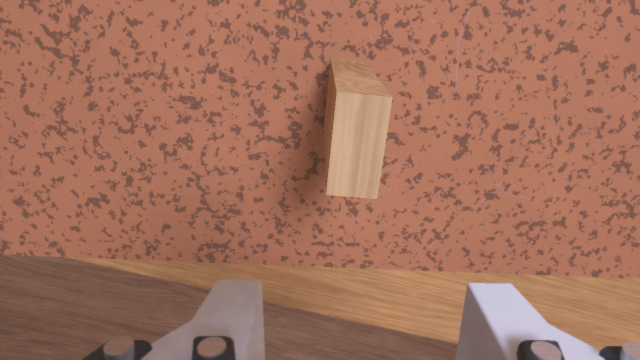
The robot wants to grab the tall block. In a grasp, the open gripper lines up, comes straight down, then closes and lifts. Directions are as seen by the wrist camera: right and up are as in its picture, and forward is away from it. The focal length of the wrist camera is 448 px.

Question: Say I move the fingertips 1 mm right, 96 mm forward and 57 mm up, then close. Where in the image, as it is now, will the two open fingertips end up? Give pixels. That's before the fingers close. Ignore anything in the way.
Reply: [293, 121] and [394, 123]

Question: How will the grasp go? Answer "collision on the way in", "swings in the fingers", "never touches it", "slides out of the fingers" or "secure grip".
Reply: secure grip
